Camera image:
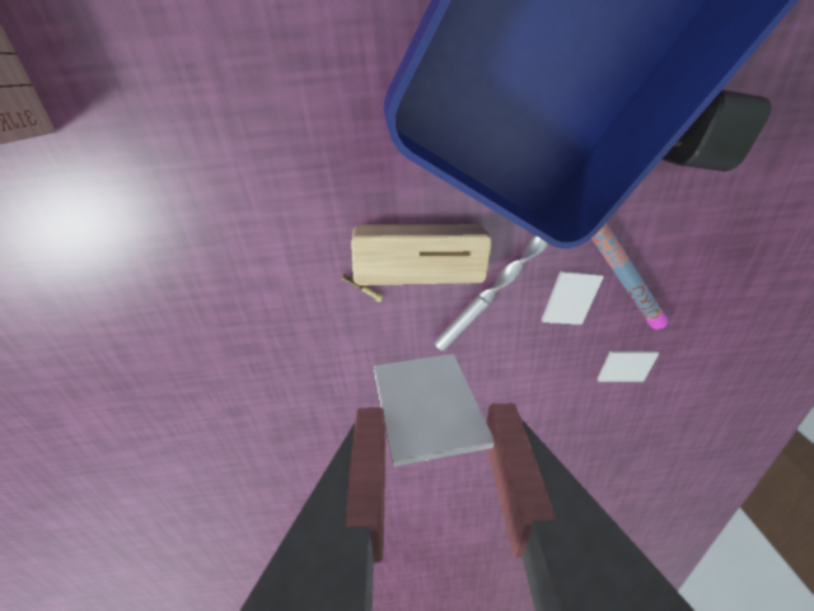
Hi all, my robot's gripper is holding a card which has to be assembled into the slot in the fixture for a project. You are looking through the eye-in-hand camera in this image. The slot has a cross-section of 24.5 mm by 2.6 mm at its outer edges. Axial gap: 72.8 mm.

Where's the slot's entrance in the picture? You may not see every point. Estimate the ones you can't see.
[445, 253]

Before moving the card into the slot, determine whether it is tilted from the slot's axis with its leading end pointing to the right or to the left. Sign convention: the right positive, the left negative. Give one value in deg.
-7

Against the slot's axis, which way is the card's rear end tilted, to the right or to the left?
Right

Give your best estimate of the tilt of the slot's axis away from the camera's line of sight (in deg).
27

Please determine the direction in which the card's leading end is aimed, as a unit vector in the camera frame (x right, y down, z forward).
[-0.20, -0.53, 0.82]

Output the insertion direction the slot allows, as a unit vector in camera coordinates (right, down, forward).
[-0.08, -0.54, 0.84]

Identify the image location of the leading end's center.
[414, 362]

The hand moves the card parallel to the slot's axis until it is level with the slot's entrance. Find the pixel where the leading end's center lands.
[398, 256]

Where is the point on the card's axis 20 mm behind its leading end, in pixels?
[431, 413]

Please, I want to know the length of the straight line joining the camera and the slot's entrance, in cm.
17.6 cm

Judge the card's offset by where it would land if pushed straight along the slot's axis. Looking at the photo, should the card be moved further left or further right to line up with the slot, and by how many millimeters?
Further right, 21.1 mm

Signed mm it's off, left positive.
21.1 mm
